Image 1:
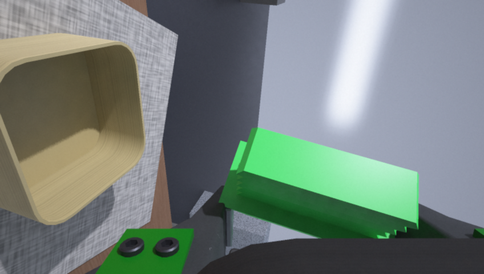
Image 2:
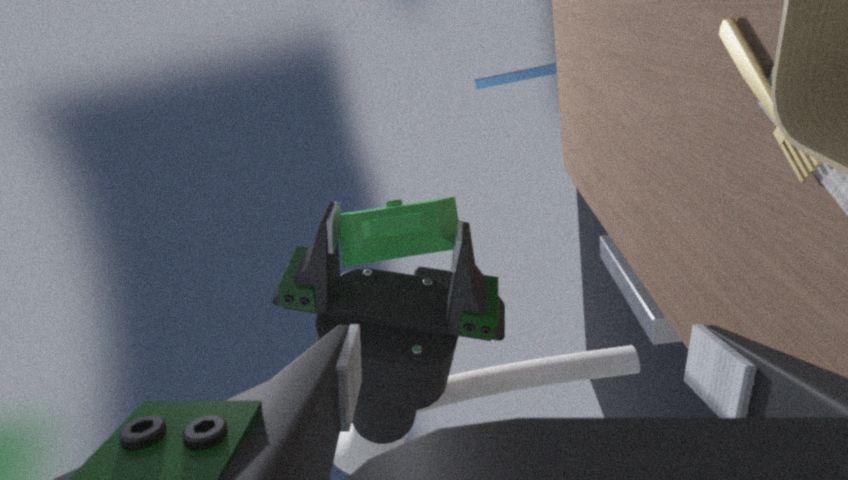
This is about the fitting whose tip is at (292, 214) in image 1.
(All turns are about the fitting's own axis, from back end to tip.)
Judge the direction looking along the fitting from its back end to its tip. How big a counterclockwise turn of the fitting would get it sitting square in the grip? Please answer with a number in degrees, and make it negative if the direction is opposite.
18
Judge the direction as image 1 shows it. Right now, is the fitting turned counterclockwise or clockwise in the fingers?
clockwise
